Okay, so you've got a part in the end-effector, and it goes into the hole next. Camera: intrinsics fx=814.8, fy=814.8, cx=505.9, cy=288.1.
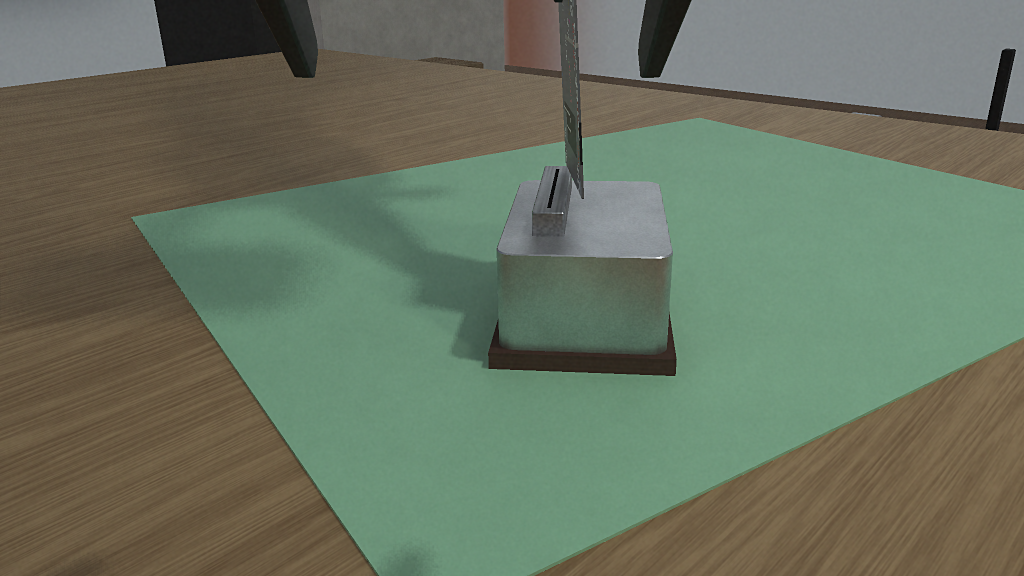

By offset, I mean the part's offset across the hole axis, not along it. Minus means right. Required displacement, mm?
8 mm
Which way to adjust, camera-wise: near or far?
Near.
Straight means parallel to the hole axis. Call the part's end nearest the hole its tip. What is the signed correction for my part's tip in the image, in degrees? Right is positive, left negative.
-3°
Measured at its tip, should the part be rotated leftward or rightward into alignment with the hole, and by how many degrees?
Leftward, 3°
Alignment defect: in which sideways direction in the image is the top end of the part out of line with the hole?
Left
